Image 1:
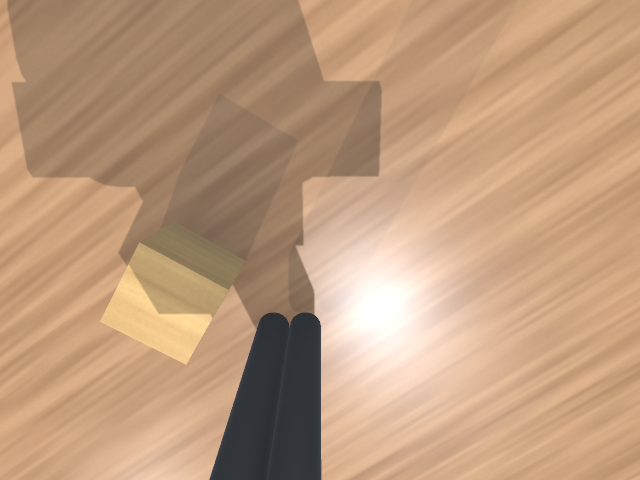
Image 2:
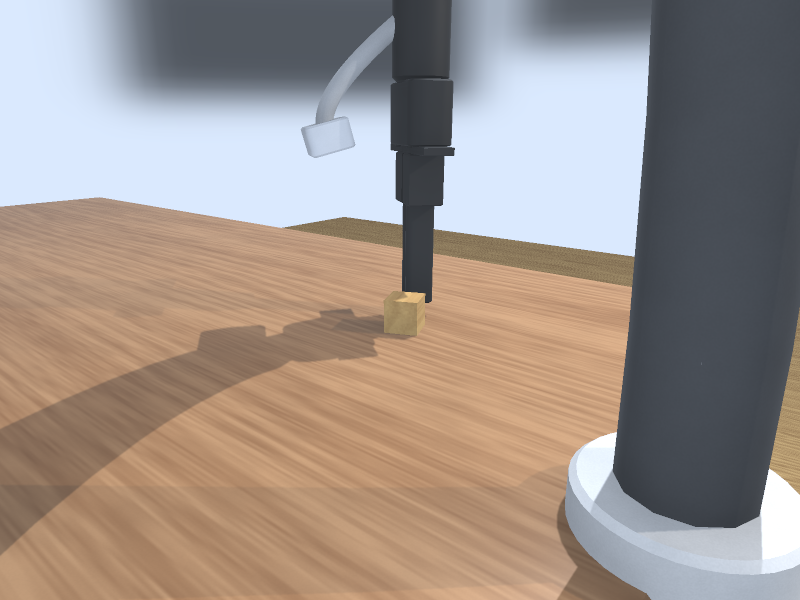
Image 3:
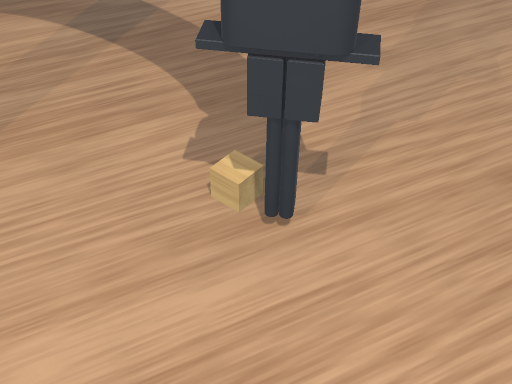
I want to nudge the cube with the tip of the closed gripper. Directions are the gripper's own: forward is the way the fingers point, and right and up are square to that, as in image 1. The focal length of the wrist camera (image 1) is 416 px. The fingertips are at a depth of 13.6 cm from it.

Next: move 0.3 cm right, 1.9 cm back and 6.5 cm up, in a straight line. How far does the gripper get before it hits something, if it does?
All the way
